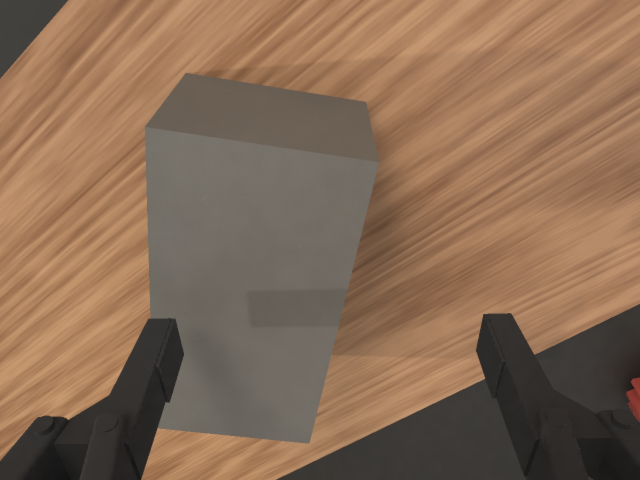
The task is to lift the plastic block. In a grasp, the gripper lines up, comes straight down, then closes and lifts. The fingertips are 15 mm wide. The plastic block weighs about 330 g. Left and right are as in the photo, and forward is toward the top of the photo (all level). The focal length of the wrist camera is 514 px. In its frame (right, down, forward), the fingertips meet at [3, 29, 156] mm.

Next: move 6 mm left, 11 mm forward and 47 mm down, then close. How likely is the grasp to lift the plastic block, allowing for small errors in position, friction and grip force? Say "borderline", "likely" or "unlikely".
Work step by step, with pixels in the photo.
Open fingertips: [188, 223] and [435, 219]
Their height above the table: 13 mm
Way in: a finger hits the plastic block at [166, 300].
Answer: unlikely

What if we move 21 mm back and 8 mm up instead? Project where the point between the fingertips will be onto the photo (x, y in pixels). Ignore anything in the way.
[328, 401]

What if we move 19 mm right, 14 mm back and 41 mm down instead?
[376, 285]

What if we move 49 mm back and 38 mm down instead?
[326, 355]
